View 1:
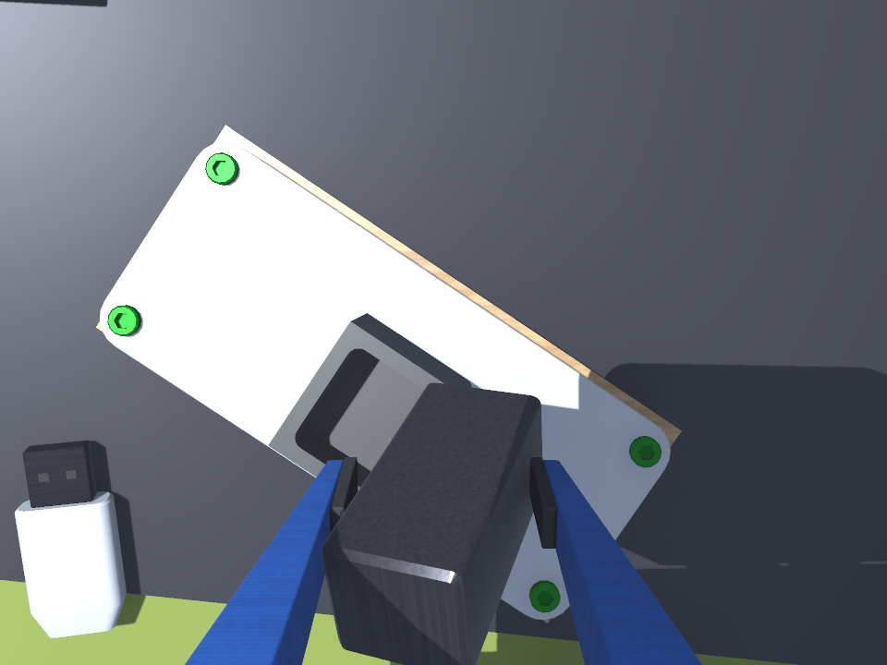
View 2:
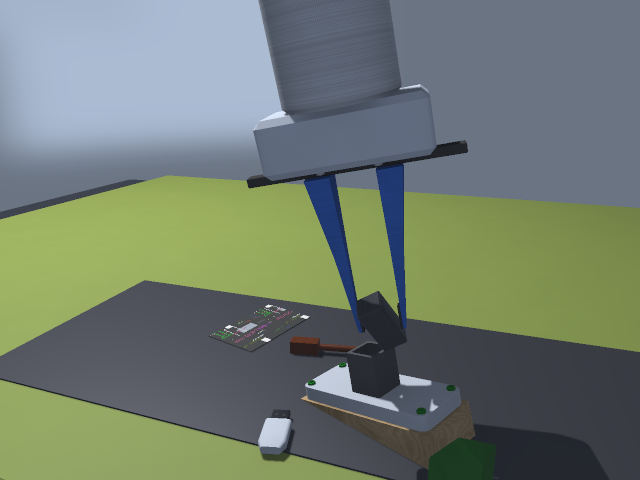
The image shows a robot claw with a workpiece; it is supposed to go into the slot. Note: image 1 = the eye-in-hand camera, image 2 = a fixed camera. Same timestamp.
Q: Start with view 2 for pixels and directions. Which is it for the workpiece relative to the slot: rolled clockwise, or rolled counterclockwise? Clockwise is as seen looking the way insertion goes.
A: counterclockwise
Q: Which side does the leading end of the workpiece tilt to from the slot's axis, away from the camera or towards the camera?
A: away
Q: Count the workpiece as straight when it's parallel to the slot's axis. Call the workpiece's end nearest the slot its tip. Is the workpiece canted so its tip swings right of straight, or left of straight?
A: Right
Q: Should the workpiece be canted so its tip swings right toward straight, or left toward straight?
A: Left
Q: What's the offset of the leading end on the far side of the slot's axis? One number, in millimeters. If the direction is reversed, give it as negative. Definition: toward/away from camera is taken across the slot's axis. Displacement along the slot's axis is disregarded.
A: -2.6
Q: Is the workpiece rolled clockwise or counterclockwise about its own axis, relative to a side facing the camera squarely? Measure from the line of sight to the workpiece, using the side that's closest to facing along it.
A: clockwise
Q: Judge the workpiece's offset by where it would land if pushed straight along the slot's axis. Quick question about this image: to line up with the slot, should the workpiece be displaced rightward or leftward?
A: It should be displaced leftward.
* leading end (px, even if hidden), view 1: (486,434)
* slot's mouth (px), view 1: (371,425)
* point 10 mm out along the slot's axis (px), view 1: (365,437)
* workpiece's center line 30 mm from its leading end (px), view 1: (414,577)
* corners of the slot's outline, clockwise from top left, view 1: (354,343), (453,409), (388,505), (290,441)
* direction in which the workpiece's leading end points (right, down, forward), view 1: [0.34, -0.49, 0.80]
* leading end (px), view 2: (394,338)
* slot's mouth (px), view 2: (370,348)
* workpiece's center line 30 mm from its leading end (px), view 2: (372,310)
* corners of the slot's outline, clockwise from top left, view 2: (351,352), (368,342), (389,345), (372,355)
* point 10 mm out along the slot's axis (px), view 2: (367,335)
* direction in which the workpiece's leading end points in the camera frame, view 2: [0.55, 0.69, 0.47]
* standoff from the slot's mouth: 6.2 mm
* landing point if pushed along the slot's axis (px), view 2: (396,346)
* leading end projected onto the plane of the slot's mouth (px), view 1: (484,426)
